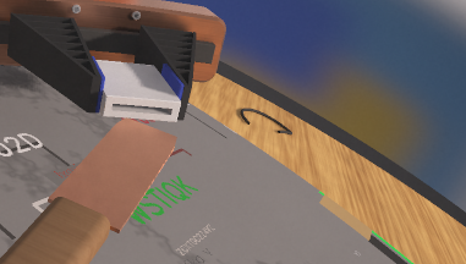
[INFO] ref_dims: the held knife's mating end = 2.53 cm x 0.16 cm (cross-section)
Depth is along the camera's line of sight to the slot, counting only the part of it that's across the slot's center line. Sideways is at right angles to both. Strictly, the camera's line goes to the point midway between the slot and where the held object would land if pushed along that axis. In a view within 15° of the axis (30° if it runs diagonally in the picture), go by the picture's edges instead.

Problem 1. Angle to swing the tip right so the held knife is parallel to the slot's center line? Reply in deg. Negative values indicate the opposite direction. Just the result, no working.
-29

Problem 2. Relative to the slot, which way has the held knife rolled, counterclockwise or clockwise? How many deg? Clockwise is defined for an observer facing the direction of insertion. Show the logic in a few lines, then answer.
Across its tip, its midline runs from (126, 118) to (176, 137)
Matched to the slot, that would run from (126, 118) to (176, 137)
So it's rolled about 0°
Answer: 0 degrees

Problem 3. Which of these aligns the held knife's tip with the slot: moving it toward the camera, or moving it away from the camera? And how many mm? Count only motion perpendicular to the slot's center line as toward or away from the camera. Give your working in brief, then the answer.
Tip at (151, 127), slot at (142, 109)
Gap along the axis ≈ 10.9 mm
Pushed straight in, it lands at (144, 115)
Its miss has a component of 6.2 px away from the camera
Scale that way ≈ 2.05 px/mm
Offset = 6.2 / 2.05 = 3.0 mm
Answer: Toward, 3.0 mm

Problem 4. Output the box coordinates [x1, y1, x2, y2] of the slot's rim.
[111, 103, 172, 115]

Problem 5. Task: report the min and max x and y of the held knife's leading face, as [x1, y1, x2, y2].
[126, 117, 176, 138]

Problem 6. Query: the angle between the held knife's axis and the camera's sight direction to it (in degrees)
32 degrees

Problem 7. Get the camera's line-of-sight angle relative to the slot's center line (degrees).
31 degrees

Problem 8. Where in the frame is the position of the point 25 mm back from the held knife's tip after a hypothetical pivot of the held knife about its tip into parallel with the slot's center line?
(169, 160)

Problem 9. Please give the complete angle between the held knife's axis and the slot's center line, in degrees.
35 degrees
